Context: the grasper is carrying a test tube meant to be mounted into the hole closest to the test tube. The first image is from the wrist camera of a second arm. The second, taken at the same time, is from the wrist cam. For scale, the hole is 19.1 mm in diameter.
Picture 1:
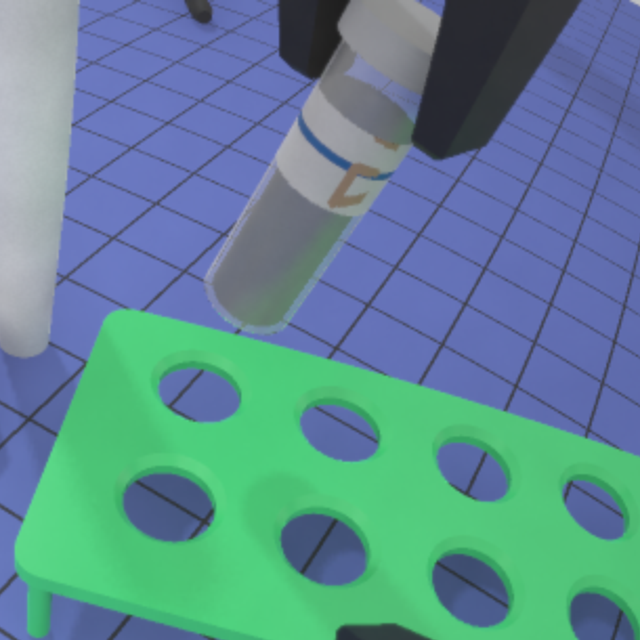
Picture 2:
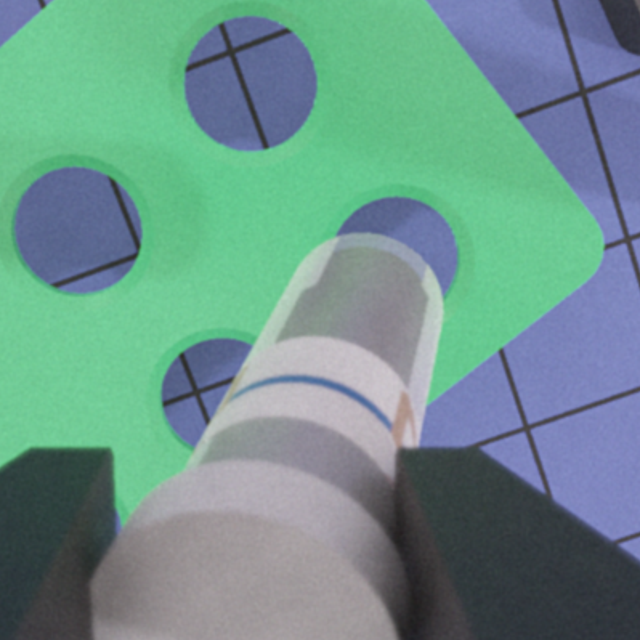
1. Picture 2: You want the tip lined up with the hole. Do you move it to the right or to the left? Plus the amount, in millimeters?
6.7 mm right

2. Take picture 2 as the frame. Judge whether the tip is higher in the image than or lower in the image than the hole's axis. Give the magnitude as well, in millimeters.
0.3 mm higher

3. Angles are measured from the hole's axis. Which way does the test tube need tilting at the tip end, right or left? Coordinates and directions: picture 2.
Left

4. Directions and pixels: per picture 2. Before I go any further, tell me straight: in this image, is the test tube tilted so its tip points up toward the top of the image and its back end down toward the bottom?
Yes
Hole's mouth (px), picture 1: [201, 385]
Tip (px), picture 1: [245, 301]
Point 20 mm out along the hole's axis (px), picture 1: [216, 318]
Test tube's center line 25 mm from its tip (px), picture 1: [304, 210]
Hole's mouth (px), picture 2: [396, 263]
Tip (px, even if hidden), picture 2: [366, 304]
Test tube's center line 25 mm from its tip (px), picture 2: [333, 392]
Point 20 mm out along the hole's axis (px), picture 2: [412, 290]
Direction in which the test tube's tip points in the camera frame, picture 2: [0.21, -0.37, 0.91]
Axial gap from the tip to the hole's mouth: 29.8 mm
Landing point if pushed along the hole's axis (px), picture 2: [349, 261]
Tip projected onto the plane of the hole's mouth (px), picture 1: [219, 404]

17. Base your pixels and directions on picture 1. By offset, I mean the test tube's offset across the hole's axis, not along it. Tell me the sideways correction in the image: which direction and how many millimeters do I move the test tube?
Left, 4.9 mm

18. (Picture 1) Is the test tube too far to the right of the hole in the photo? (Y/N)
Y
